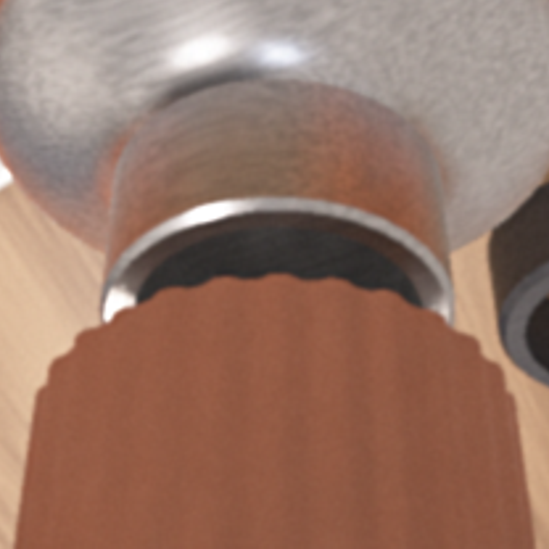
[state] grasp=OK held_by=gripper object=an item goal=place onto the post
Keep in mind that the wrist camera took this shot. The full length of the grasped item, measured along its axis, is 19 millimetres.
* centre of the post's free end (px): (277,322)
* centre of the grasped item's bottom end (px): (274,428)
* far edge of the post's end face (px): (277,423)
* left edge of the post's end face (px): (106,322)
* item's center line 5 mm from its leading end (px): (274,505)
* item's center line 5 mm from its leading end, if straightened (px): (274,505)
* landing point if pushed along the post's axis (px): (274,325)
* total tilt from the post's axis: 0°
